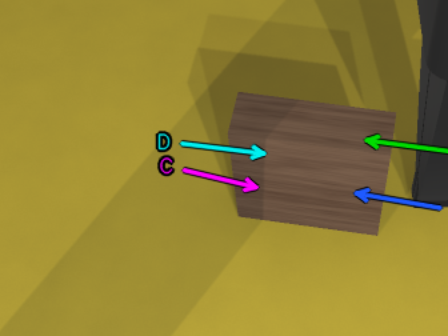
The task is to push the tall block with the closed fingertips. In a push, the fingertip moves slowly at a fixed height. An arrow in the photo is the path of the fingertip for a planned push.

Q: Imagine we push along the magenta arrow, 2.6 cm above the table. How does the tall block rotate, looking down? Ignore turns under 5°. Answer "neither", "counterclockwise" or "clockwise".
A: counterclockwise
